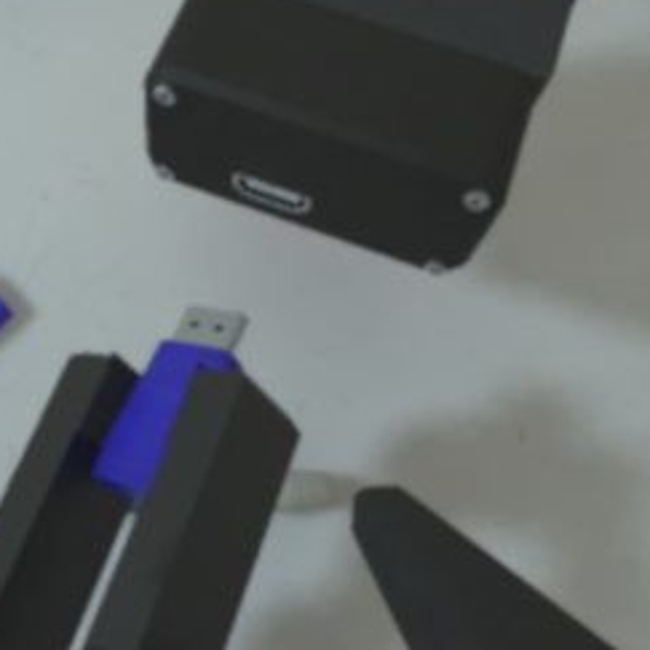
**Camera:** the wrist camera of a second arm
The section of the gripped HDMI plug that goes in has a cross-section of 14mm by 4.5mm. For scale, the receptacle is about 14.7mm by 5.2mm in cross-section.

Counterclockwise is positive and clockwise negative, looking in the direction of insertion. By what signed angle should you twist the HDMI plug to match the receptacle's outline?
-35°
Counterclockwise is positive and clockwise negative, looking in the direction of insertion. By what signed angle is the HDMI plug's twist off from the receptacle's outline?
+35°
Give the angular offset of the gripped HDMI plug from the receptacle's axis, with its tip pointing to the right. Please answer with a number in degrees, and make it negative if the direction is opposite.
4
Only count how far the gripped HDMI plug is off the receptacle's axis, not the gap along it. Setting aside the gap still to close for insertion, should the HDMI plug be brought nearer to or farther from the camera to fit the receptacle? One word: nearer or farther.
nearer
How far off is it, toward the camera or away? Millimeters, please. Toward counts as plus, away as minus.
-5.3 mm
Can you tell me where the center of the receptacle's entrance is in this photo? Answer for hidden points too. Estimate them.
(271, 194)
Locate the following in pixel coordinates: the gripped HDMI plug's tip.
(221, 314)
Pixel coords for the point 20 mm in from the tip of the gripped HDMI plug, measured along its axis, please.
(176, 401)
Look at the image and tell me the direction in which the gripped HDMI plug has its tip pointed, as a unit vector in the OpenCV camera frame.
[0.43, -0.81, 0.39]
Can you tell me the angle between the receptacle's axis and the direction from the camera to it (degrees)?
59°
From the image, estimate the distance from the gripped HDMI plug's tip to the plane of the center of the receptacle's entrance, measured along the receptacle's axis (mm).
26.7 mm
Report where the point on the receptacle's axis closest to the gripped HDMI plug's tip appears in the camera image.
(225, 305)
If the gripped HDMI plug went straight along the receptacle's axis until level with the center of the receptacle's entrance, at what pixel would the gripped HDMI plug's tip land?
(265, 206)
